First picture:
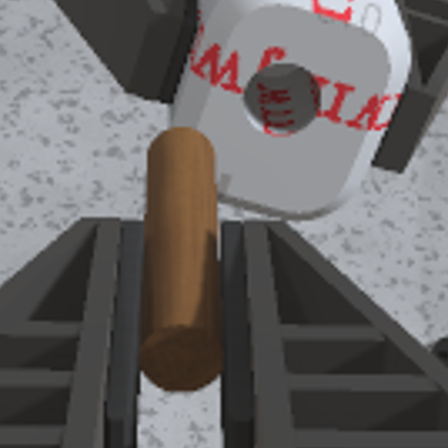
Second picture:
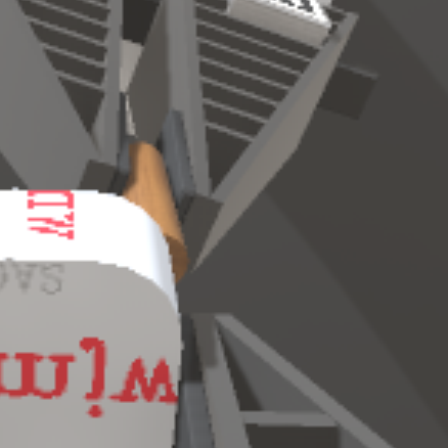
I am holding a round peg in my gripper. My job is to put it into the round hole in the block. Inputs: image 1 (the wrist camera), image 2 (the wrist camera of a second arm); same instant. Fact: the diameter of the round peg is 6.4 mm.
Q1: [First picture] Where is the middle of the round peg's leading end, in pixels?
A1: (180, 157)
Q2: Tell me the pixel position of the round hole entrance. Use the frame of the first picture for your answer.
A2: (282, 99)
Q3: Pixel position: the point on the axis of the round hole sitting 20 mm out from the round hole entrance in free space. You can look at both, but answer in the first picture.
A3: (295, 190)
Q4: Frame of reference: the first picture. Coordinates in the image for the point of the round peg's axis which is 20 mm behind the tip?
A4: (181, 275)
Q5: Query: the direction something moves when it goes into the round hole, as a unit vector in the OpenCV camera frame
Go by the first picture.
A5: [0.01, -0.54, 0.84]
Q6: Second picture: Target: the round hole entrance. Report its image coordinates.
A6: (63, 301)
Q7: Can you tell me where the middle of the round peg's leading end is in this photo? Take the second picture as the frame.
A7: (157, 262)
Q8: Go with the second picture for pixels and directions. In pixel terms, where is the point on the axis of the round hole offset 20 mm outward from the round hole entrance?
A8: (64, 218)
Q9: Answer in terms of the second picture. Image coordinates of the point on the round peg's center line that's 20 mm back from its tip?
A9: (144, 197)
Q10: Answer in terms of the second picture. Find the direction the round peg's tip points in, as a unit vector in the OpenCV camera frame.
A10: [0.00, 0.49, -0.87]
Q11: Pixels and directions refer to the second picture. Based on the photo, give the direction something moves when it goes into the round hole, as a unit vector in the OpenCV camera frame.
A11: [-0.02, 0.52, -0.85]
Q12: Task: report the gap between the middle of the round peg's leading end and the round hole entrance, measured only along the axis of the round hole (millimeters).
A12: 15
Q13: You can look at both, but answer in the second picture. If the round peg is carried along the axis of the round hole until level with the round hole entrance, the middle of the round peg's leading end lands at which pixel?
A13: (166, 327)
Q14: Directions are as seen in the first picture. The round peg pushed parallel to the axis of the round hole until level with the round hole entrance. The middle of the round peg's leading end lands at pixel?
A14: (181, 93)
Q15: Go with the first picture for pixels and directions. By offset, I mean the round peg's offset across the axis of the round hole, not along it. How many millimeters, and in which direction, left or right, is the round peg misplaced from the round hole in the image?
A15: 10 mm, left
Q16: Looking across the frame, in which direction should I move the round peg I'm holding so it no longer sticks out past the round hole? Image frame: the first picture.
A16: To the right.
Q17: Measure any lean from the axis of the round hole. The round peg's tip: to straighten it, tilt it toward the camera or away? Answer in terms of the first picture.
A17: Away, by 2°.
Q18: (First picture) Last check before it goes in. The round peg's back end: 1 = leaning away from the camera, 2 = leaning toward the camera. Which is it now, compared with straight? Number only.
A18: 1
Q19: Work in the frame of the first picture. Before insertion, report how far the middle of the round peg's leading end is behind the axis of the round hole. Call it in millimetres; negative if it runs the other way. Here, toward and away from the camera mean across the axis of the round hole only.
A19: -2
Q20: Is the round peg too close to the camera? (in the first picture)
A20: Yes.
